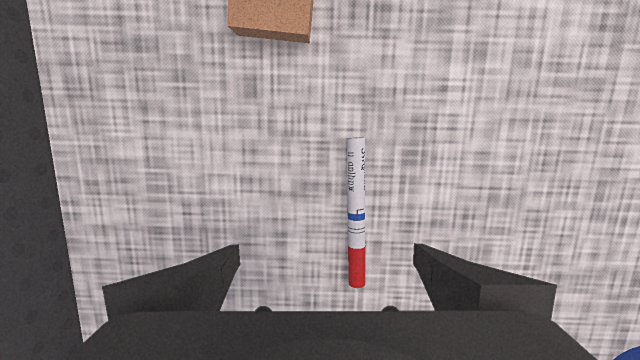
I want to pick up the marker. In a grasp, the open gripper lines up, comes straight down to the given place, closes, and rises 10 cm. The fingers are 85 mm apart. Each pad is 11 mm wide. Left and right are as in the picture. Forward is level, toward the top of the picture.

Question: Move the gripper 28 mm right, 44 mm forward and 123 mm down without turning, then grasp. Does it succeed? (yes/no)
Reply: yes

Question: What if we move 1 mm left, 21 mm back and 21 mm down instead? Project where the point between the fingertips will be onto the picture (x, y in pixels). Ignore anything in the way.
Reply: [323, 270]

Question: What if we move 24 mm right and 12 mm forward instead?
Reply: [376, 230]

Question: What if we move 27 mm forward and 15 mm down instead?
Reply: [325, 193]

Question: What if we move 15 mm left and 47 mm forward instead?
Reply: [292, 158]

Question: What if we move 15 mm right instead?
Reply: [356, 254]

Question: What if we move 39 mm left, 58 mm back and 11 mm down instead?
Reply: [256, 338]

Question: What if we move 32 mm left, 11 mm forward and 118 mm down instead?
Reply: [289, 181]

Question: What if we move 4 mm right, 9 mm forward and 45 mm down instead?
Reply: [332, 209]
